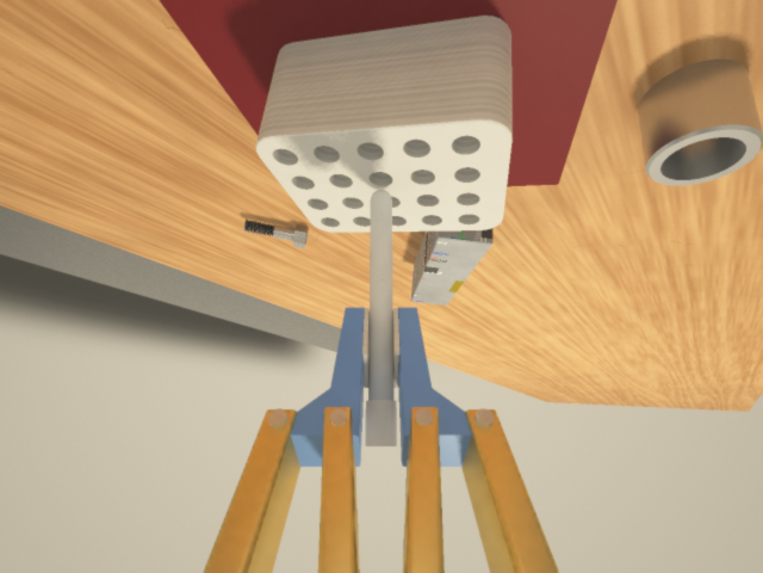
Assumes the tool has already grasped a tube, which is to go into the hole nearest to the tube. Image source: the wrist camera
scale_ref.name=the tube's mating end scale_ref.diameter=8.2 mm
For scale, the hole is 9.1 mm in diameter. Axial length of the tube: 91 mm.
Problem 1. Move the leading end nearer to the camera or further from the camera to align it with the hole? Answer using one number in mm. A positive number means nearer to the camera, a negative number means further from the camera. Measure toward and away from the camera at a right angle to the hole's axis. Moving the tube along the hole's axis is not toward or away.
+4.3
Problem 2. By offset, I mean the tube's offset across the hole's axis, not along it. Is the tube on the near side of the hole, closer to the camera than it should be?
No
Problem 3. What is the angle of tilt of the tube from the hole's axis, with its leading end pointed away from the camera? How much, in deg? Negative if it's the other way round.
+1
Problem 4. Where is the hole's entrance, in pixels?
[380, 179]
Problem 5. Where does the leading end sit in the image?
[381, 191]
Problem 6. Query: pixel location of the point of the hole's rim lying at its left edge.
[368, 177]
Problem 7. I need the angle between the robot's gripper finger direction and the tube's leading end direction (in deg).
29°
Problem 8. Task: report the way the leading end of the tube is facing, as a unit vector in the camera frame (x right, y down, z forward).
[0.00, -0.94, 0.33]
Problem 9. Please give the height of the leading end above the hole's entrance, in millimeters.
2.4 mm
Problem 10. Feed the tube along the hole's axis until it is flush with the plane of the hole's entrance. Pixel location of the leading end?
[381, 186]
